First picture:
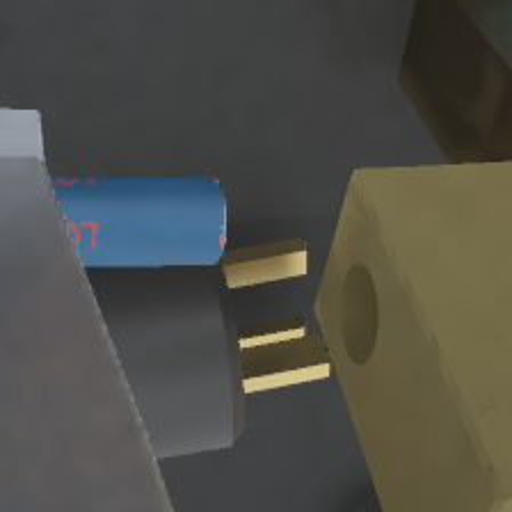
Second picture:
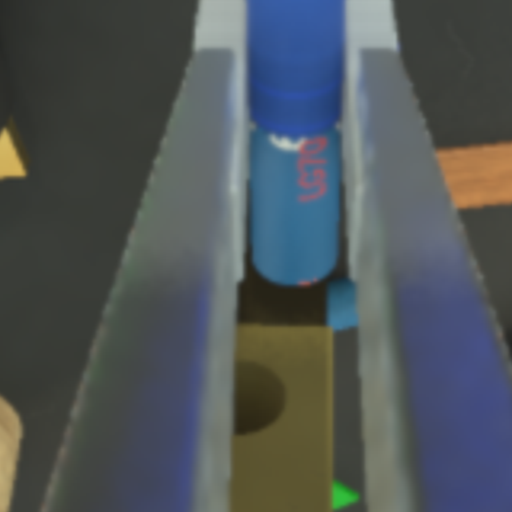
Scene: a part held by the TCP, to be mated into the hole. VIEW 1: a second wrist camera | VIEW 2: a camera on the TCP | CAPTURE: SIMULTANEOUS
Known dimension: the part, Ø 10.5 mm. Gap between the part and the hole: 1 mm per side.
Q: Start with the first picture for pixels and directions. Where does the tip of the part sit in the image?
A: x=216, y=220
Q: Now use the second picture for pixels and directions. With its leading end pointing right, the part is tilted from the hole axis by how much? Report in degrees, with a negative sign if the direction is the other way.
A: 0
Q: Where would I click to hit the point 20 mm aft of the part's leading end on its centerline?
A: x=295, y=138
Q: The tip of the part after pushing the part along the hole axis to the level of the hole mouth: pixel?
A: x=294, y=338
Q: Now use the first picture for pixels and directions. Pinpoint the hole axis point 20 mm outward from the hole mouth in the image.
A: x=196, y=322
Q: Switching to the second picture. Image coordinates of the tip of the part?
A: x=294, y=256
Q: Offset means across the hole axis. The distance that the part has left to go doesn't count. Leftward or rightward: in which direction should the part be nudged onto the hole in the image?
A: Leftward
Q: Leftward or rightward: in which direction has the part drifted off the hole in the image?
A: Rightward
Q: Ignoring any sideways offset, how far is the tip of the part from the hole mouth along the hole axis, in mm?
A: 16.9 mm
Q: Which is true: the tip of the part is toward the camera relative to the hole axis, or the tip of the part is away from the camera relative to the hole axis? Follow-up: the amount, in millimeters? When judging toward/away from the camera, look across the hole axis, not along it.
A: 9.8 mm away
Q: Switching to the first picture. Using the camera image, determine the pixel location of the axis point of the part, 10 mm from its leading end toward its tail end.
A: x=134, y=221
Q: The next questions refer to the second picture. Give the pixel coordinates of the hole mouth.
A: x=238, y=396
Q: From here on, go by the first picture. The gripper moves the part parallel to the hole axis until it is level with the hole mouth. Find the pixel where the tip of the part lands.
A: x=348, y=216
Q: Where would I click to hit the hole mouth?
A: x=358, y=313
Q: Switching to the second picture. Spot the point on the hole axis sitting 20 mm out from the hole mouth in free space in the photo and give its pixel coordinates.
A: x=232, y=299
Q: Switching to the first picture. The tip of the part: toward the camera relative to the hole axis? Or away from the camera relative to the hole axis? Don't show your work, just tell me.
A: Away
